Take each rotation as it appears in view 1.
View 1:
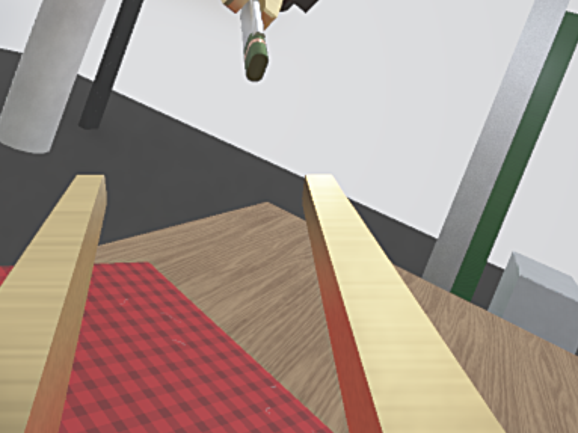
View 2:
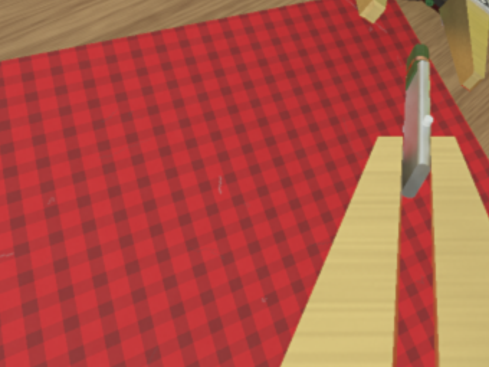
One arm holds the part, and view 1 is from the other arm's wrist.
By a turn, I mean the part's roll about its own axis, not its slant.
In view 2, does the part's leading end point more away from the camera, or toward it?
away

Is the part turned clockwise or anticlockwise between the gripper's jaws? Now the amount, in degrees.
anticlockwise, 24°

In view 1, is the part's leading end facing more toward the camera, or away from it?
toward

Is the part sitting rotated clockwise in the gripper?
no
